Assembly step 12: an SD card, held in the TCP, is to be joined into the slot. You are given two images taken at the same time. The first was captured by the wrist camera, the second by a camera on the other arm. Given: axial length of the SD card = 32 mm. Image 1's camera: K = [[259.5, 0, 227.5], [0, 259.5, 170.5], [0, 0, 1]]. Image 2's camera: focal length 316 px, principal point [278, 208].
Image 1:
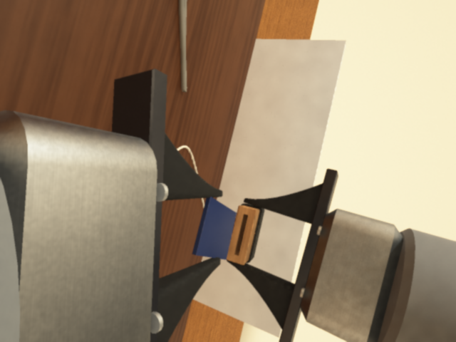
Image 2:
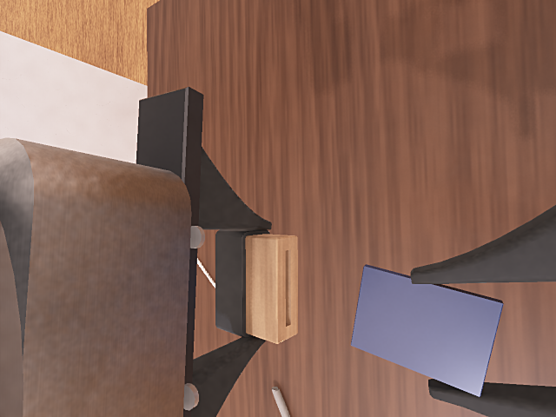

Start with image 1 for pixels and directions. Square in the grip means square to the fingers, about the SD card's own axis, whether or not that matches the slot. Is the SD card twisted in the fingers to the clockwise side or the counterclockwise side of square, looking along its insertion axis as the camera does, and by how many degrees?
the clockwise side, 4.9 degrees

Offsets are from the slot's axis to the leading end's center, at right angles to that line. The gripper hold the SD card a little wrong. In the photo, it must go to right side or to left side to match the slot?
Right side

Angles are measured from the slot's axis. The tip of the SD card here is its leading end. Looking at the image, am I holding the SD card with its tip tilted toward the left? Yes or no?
No

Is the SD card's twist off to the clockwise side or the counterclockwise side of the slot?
counterclockwise

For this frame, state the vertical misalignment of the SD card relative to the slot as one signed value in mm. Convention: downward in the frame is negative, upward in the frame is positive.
+2 mm

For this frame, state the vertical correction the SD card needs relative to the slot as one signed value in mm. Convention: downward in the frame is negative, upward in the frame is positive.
-2 mm

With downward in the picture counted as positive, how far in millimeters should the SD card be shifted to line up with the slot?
+2 mm

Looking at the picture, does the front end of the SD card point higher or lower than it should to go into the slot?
lower

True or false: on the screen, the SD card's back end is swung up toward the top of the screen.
True

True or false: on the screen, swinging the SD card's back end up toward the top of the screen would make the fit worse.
True
